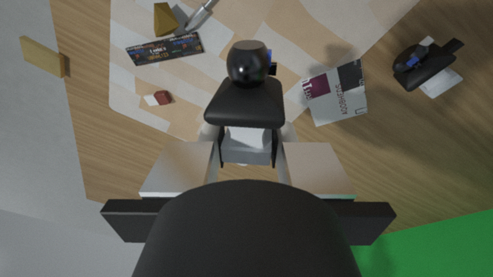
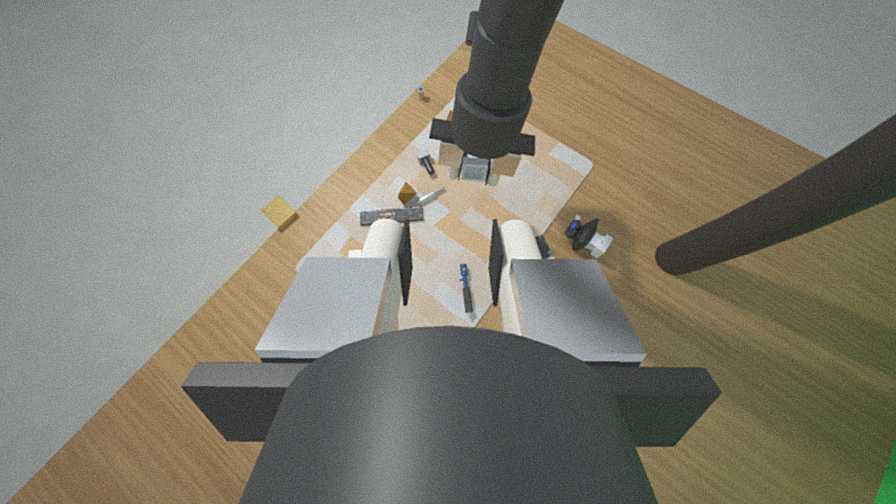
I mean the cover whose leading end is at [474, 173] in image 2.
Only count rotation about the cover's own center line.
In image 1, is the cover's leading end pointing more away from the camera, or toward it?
Away
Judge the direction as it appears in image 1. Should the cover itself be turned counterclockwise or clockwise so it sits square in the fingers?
Counterclockwise
